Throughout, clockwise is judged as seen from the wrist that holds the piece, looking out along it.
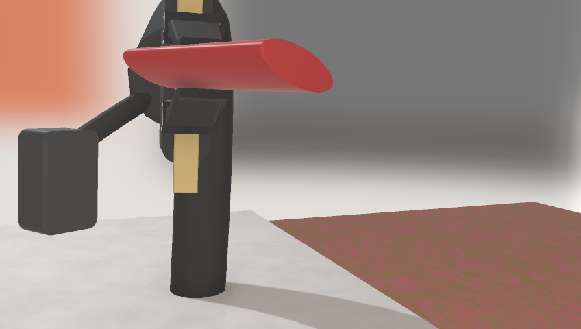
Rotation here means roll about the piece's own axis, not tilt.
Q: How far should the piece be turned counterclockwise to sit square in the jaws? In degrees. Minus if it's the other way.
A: -17
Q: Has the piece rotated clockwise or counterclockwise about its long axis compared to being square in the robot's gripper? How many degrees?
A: counterclockwise, 17°
